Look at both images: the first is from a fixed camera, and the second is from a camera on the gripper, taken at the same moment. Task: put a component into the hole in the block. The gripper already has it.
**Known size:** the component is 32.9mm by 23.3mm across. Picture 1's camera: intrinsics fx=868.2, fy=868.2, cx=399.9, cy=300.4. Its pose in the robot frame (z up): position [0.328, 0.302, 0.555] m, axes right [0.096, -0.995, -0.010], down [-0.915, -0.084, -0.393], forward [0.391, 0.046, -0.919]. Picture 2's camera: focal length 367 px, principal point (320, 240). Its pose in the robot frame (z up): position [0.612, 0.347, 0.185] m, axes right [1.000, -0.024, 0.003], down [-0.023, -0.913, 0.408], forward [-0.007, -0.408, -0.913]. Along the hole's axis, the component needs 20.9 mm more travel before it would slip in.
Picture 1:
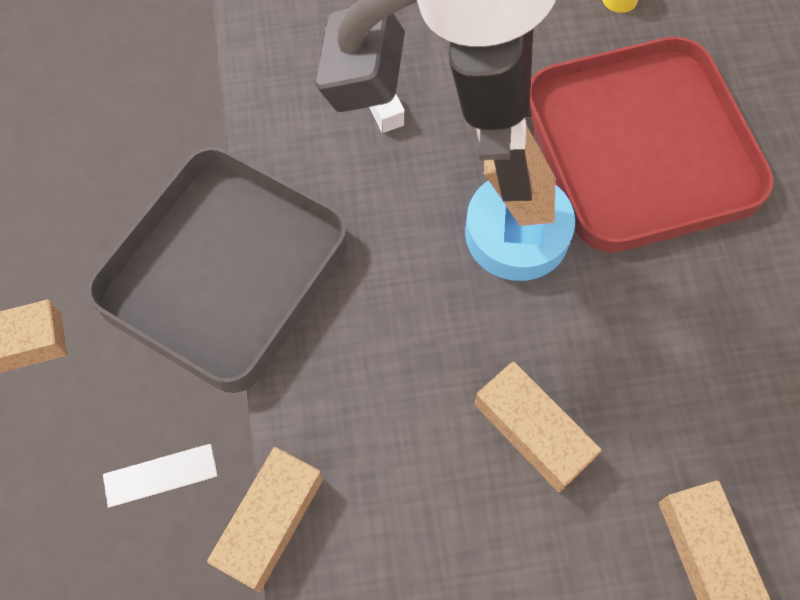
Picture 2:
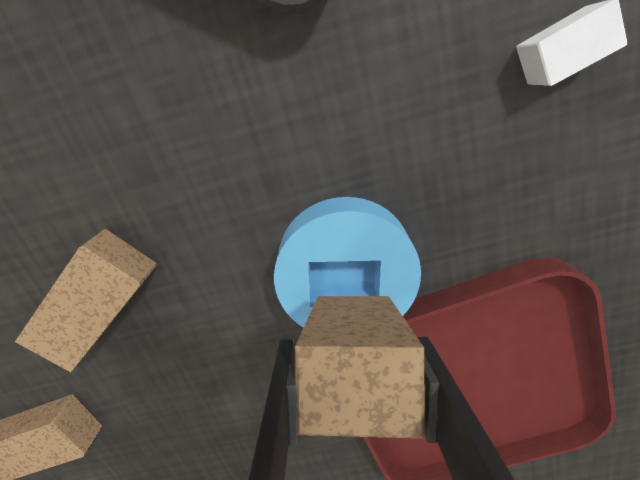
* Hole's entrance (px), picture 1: (524, 220)
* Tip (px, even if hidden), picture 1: (538, 202)
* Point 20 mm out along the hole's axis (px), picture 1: (527, 206)
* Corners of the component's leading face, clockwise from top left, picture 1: (523, 184), (554, 180), (553, 222), (522, 225)
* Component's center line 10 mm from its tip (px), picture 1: (534, 196)
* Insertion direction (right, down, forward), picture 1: [0.01, 0.39, 0.92]
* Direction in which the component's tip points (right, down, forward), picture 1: [0.40, 0.34, 0.85]
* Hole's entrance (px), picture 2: (344, 284)
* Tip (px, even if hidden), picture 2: (353, 320)
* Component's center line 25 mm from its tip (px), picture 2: (354, 335)
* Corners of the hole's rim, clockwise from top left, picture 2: (308, 262), (381, 260), (378, 305), (310, 306)
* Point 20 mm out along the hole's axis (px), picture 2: (347, 306)
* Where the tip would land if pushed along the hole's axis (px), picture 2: (349, 295)
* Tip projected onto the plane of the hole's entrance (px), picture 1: (534, 217)
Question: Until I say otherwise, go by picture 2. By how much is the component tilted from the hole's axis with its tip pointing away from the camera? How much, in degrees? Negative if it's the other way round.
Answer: 23
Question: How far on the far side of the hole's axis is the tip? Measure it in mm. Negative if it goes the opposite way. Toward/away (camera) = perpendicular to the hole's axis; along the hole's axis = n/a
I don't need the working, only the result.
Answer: 7.3
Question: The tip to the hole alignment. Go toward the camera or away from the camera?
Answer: Toward
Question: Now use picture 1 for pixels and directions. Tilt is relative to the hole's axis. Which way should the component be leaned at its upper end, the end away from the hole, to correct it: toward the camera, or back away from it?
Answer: Back away from it
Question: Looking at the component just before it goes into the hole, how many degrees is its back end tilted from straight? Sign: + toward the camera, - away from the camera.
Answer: +8°
